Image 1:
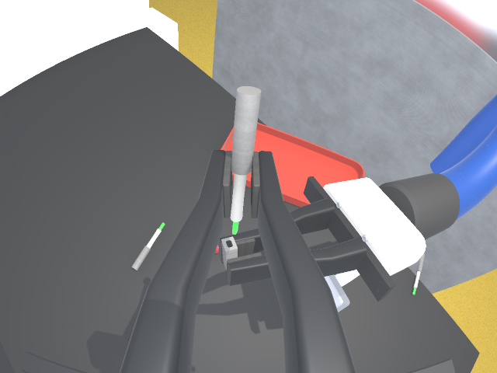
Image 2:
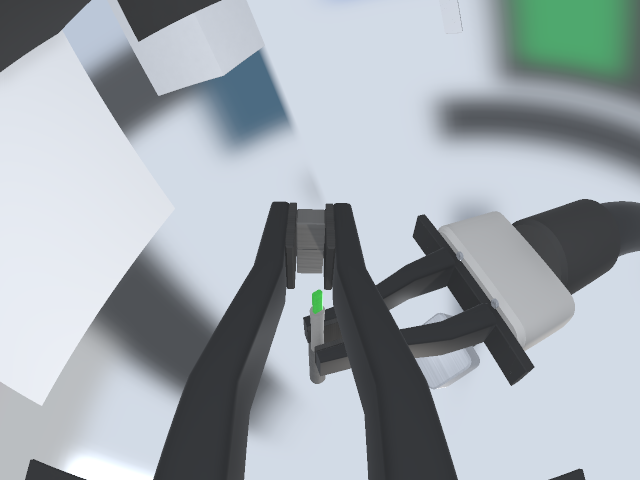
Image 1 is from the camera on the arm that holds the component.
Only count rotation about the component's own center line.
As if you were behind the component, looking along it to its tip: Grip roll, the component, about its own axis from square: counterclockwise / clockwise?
clockwise
